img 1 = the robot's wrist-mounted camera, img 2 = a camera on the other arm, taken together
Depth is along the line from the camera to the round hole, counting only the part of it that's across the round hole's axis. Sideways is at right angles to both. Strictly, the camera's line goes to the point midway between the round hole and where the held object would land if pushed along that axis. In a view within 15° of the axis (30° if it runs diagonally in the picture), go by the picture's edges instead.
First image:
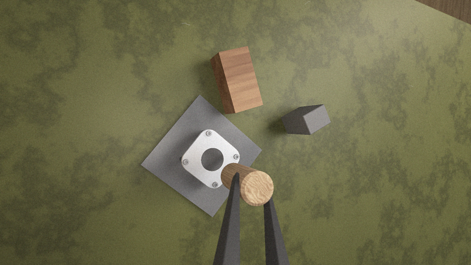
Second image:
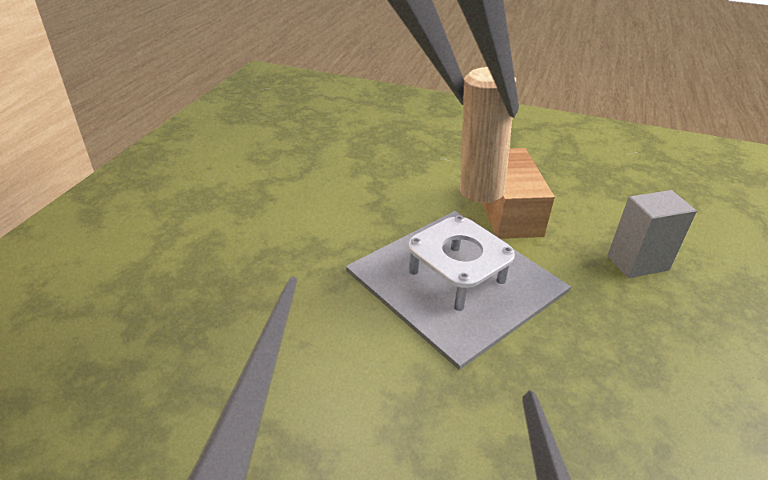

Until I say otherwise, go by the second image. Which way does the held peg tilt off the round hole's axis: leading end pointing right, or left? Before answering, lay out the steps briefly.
Leading end at x=482, y=193
50 mm back along its center line: x=489, y=86
If it were straight, that would be at x=499, y=88
The difference has a component of 10.3 px left
At about 2.54 px/mm, that's 10.3 / 2.54 = 4.1 mm
Its rear end leans asin(4.1 / 50) = 5° that way, so its leading end points right
=> right
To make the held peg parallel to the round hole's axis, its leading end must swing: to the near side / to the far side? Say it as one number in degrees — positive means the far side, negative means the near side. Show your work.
If it were straight, the held peg would be seen about 57° from end-on
It's seen about 59° from end-on
Its rear end leans 59 - 57 = 2° to the far side, so its leading end points to the near side
=> 2
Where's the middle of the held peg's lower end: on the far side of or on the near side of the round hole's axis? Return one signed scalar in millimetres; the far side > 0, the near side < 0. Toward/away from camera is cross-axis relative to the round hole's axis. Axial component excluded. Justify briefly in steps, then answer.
The second image: leading end at x=482, y=193, round hole at x=462, y=248
The first image: leading end at x=232, y=175, round hole at x=212, y=159
Let g be the gap along the axis, d the offset away from the second image's camera, and s the offset to the right in the second image
s ≈ 5.2 mm
In the second image it looks 25.6 mm out along the axis: 0.78 g + 0.63 d - 0.01 s = 25.6
In the first image it looks 5.1 mm across the axis (down is positive): -0.92 d - 0.39 s = 5.1
Solving: g = 39.1 mm, d = -7.7 mm
=> -7.7
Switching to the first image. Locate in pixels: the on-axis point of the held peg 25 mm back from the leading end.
x=242, y=180
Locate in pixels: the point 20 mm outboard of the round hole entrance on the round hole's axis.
x=219, y=162
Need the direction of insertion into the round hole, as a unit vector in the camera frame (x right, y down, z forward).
[-0.35, -0.02, 0.94]
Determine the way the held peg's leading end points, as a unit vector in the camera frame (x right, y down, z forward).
[-0.27, 0.01, 0.96]
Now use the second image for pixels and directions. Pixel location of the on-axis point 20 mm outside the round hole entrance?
x=467, y=216
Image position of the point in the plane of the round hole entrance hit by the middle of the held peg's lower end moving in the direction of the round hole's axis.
x=471, y=259
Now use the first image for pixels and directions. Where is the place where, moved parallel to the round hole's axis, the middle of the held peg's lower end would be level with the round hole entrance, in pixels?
x=217, y=168
